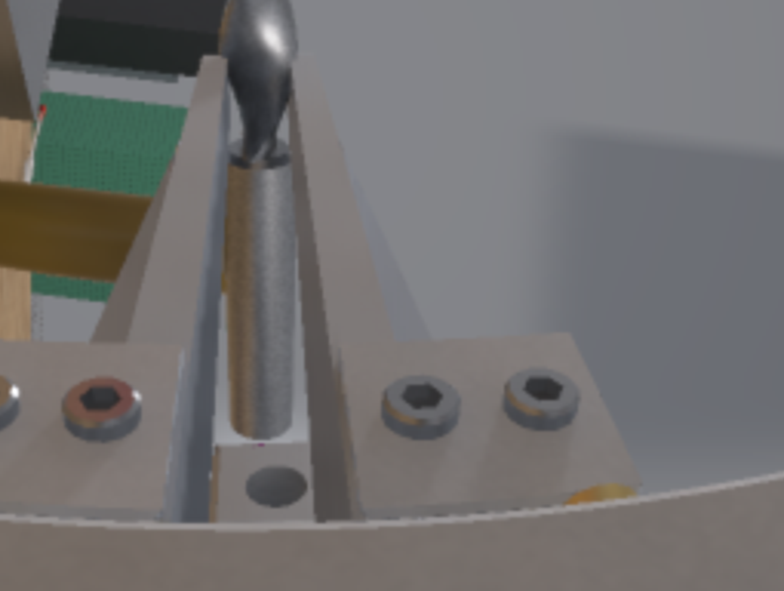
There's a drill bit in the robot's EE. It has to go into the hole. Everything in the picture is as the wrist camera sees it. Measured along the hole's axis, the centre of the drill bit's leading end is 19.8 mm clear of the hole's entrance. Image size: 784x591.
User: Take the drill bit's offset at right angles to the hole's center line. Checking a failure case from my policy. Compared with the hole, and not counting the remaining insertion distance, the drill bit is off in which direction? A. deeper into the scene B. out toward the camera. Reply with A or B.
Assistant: B
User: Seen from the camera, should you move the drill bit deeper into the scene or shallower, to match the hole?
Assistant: Deeper
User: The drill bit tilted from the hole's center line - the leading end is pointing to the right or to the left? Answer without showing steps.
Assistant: left
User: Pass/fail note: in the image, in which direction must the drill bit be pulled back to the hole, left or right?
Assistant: Right
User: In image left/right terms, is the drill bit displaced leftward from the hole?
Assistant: Yes
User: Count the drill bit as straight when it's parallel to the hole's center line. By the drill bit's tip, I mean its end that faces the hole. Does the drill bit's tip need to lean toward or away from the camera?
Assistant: It needs to lean toward the camera.
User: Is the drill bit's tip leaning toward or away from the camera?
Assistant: It's leaning away from the camera.
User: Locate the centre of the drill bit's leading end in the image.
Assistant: (261, 423)
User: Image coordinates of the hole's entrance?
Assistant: (276, 486)
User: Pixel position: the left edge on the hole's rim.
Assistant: (245, 487)
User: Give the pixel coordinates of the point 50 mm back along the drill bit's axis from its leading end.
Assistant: (259, 207)
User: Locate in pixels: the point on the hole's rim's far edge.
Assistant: (275, 465)
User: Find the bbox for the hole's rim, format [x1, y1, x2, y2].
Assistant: [245, 465, 307, 507]
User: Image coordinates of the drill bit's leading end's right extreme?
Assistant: (286, 423)
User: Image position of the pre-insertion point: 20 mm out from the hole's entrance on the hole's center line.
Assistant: (273, 416)
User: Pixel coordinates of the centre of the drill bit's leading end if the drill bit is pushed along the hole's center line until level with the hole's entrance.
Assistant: (264, 492)
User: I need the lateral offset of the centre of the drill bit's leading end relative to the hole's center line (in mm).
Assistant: 3.3 mm
